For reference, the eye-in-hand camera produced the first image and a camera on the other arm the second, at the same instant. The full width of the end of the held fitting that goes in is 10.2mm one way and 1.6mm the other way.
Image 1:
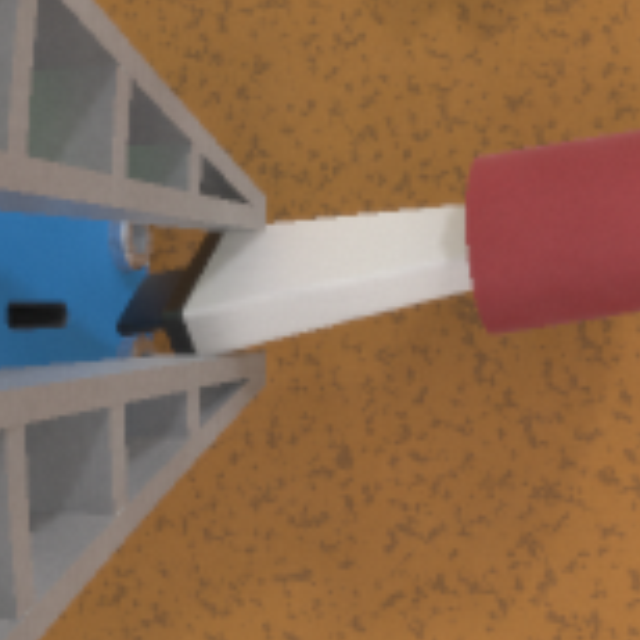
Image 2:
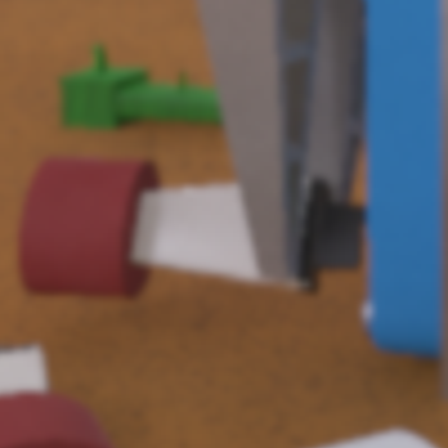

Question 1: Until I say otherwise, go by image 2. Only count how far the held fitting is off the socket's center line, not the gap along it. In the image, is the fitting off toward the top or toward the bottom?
Bottom
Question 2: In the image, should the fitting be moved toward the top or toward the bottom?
Top
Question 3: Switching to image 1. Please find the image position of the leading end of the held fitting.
(133, 305)
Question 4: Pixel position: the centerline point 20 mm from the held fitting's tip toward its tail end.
(327, 270)
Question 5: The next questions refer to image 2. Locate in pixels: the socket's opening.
(400, 183)
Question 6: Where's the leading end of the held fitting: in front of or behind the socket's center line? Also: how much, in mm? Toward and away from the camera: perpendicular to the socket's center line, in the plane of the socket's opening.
2 mm behind
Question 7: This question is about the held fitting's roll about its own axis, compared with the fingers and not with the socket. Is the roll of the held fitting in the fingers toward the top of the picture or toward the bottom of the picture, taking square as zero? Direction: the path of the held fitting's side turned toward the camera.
up
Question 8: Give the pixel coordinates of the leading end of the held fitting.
(363, 237)
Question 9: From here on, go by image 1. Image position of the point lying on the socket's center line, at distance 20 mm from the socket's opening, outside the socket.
(233, 298)
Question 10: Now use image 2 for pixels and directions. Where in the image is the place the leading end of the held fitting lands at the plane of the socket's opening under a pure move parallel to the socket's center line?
(400, 240)
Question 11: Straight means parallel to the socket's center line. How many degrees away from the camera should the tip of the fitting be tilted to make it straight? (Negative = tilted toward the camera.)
-4°
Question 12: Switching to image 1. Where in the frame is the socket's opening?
(38, 314)
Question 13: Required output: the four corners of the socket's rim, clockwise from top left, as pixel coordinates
(7, 304), (65, 303), (67, 324), (8, 327)
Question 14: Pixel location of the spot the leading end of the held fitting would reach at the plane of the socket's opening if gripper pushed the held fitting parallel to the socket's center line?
(82, 309)
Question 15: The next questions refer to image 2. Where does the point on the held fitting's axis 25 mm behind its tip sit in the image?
(203, 231)
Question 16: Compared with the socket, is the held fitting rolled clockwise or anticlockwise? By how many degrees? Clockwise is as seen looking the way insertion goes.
30° anticlockwise
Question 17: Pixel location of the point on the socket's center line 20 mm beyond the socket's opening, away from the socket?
(274, 173)
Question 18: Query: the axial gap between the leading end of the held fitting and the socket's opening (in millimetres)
6
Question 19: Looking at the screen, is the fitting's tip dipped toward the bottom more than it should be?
No
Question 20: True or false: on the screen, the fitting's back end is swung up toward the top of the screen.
False
